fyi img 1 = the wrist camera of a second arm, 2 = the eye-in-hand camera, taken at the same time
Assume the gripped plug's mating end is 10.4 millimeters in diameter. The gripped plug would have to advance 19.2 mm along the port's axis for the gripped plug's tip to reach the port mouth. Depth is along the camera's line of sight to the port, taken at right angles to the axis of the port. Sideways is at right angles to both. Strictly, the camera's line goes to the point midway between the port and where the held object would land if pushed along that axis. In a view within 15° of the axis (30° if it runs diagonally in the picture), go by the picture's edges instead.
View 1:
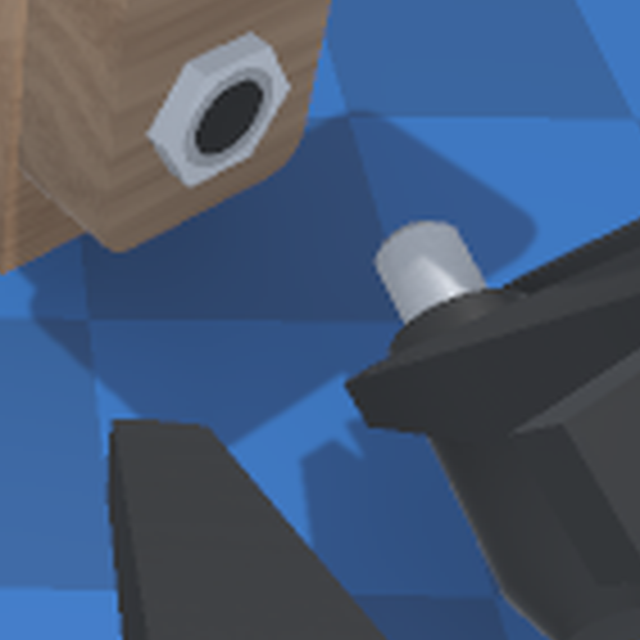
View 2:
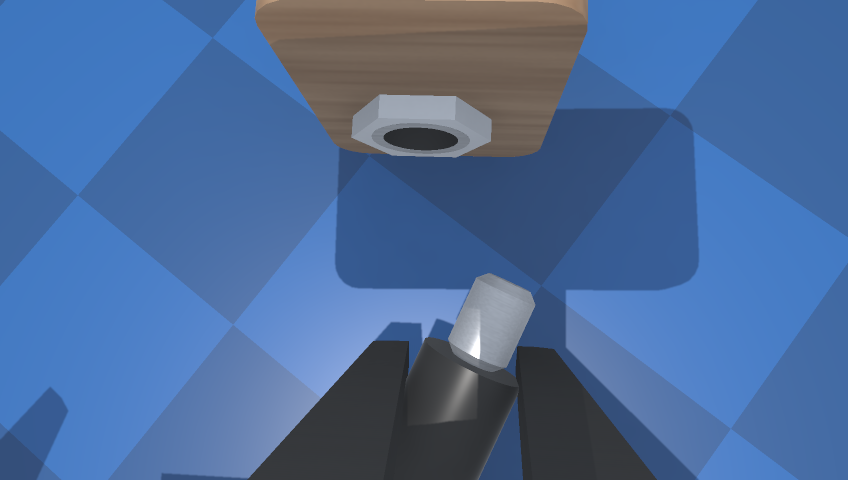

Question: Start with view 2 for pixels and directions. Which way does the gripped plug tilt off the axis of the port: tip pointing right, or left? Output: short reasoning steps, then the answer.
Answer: Tip at [509, 282]
30 mm back along its center line: [431, 450]
If it were straight, that would be at [505, 477]
The difference has a component of 73.9 px left
At about 6.37 px/mm, that's 73.9 / 6.37 = 11.6 mm
Its rear end leans asin(11.6 / 30) = 23° that way, so its tip points right
Answer: Right
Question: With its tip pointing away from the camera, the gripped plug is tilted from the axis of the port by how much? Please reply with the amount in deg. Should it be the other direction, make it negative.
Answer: -9
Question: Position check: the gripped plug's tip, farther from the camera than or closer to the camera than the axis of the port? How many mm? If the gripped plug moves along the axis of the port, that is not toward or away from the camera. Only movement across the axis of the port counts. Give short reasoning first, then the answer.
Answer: View 2: tip at [509, 282], port at [420, 139]
View 1: tip at [411, 239], port at [229, 117]
Let g be the gap along the axis, d the offset away from view 2's camera, and s the offset to the right in view 2
s ≈ 14.3 mm
In view 2 it looks 22.0 mm out along the axis: 0.95 g + 0.3 d - 0.02 s = 22.0
In view 1 it looks -1.4 mm across the axis (down is positive): 0.68 d - 0.73 s = -1.4
Solving: g = 19.3 mm, d = 13.3 mm
Answer: 13.3 mm farther
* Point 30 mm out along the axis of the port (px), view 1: [420, 260]
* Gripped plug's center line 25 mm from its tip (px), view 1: [501, 411]
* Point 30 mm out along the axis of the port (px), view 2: [411, 347]
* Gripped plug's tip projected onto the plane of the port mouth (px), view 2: [512, 166]
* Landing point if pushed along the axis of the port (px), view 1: [297, 155]
